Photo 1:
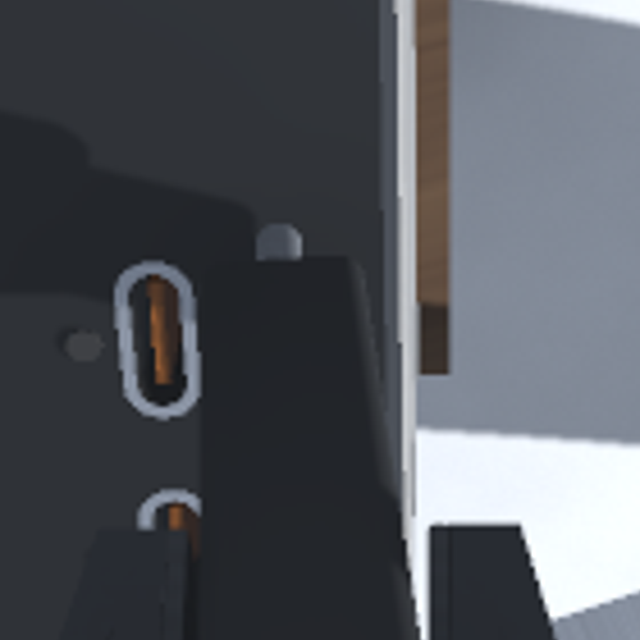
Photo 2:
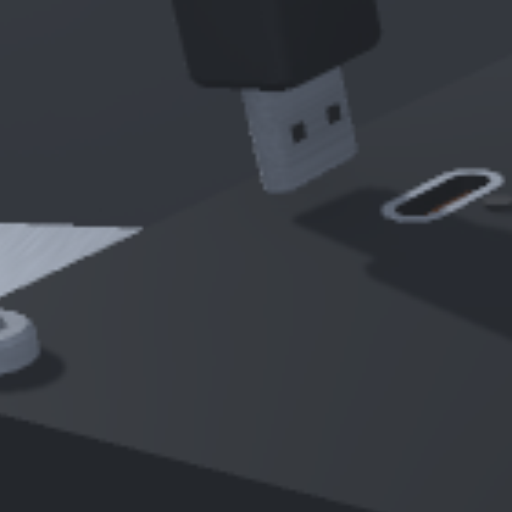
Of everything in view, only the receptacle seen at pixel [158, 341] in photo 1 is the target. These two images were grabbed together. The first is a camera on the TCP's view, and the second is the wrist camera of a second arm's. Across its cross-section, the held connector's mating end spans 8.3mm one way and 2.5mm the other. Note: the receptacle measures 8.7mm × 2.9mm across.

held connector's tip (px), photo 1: (280, 289)
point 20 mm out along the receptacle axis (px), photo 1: (113, 541)
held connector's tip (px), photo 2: (311, 173)
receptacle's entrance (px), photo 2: (443, 195)
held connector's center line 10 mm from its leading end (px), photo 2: (277, 15)
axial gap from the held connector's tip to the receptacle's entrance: 1 mm
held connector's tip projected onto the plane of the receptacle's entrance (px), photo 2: (314, 195)
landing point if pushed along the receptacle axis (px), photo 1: (282, 277)

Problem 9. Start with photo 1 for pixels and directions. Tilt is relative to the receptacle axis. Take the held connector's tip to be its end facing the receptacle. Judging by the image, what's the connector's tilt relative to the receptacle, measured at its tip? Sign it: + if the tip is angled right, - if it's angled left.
-5°

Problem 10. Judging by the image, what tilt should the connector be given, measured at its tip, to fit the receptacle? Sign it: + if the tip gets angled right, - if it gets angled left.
5°

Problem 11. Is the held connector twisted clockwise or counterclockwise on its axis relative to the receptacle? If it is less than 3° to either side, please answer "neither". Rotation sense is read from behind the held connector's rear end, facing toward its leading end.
neither

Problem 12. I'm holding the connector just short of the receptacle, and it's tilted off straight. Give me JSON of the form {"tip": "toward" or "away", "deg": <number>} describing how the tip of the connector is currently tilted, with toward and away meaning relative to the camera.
{"tip": "away", "deg": 4}

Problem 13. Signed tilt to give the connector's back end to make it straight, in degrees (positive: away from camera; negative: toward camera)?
+4°

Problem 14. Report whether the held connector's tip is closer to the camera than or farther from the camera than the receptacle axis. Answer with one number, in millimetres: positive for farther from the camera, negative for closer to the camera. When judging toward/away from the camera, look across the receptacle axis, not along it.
-5

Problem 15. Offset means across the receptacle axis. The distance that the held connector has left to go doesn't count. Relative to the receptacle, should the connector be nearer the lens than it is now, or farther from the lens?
Farther

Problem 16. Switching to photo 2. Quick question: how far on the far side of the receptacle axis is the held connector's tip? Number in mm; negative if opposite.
1

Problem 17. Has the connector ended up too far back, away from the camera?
Yes

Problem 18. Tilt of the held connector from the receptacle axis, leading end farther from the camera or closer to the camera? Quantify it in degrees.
closer, 1°
